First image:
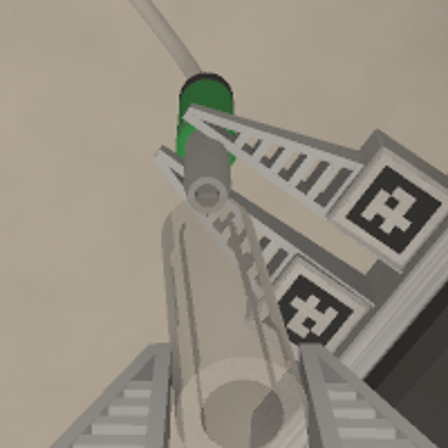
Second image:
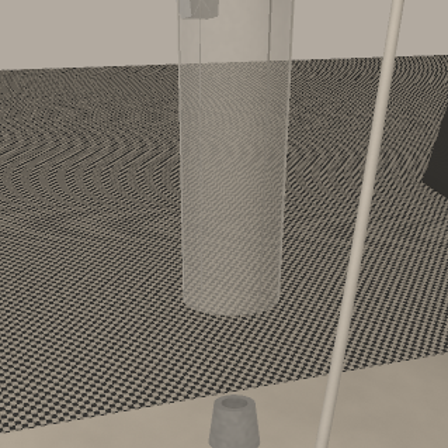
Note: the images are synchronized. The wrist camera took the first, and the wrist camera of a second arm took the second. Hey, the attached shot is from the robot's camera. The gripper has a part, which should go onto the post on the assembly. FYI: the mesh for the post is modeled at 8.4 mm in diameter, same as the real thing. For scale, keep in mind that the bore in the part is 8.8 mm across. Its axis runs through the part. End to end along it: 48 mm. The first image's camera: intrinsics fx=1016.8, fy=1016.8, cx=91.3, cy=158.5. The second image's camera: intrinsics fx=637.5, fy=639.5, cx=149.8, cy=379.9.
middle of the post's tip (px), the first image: [207, 195]
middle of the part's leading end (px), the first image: [207, 236]
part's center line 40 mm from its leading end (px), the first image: [234, 374]
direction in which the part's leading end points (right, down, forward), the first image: [0.03, -0.32, 0.95]
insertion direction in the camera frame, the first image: [0.10, -0.28, 0.95]
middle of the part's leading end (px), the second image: [230, 299]
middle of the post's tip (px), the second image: [234, 402]
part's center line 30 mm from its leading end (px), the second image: [234, 74]
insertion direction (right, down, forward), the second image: [0.04, 0.93, 0.38]
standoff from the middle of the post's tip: 17.0 mm
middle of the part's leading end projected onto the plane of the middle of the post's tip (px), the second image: [230, 404]
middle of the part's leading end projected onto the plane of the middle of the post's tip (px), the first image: [207, 200]
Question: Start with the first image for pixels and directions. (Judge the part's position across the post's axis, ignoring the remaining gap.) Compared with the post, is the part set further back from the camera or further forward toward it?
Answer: Further back
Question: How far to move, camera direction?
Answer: 0.9 mm toward the camera.
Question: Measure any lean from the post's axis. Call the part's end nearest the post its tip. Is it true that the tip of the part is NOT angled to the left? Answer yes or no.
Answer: no
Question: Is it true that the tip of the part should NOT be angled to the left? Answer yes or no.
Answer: yes
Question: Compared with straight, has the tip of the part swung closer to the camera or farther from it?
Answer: closer
